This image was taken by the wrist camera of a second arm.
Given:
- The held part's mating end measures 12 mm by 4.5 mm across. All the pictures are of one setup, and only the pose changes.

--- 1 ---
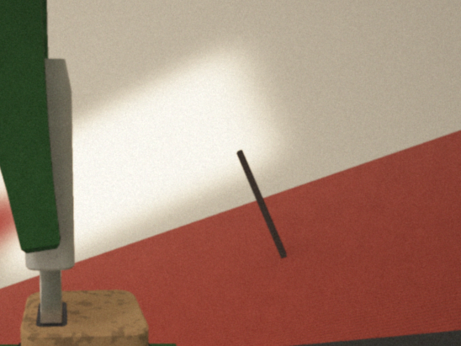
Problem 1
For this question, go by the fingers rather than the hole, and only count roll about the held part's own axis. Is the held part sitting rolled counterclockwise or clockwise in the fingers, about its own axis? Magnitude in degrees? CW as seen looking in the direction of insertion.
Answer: 0 deg
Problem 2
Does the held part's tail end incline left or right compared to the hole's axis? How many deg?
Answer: 0 deg
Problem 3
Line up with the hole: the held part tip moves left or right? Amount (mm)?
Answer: 0.0 mm
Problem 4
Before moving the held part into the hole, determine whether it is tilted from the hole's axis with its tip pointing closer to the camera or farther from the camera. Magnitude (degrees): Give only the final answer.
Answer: 0 deg

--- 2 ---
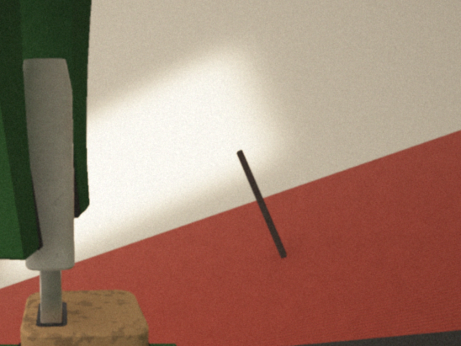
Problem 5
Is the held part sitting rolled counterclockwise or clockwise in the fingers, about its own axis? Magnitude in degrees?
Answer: 25 deg counterclockwise
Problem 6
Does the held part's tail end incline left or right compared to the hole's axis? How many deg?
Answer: 0 deg
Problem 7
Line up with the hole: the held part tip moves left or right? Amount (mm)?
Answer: 0.0 mm
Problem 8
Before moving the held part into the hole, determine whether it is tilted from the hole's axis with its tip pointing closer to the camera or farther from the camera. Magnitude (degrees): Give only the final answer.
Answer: 0 deg

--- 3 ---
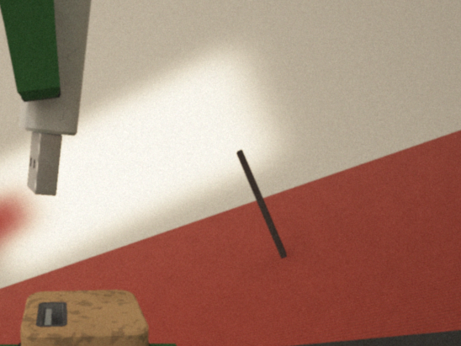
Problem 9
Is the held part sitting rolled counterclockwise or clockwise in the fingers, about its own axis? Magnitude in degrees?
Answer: 11 deg counterclockwise
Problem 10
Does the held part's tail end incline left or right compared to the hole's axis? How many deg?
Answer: 7 deg right
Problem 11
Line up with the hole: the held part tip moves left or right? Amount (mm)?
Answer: 1.7 mm right

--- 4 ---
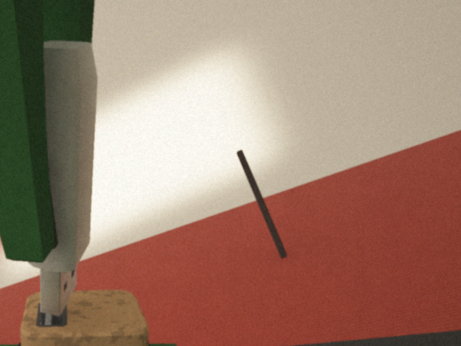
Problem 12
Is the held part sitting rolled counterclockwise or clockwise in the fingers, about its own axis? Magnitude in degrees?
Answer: 0 deg
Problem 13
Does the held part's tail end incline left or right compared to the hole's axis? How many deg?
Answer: 2 deg right
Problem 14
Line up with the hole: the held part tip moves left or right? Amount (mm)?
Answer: 1.6 mm left
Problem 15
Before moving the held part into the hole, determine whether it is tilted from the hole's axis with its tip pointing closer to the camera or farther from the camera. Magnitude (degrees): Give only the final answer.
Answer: 16 deg farther

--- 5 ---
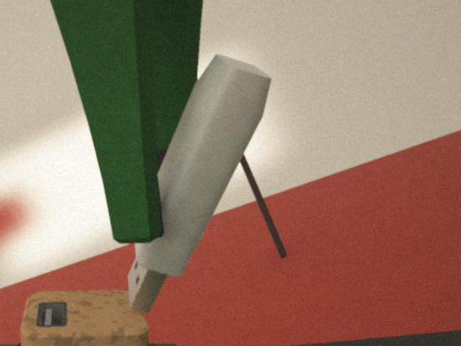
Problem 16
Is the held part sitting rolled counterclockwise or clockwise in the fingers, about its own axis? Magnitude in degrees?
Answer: 31 deg counterclockwise
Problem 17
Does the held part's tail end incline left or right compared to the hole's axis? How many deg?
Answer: 18 deg right
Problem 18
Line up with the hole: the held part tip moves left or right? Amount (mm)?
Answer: 19.4 mm left
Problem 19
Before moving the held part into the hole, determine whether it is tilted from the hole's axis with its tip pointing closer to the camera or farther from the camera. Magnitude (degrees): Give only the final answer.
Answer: 20 deg farther
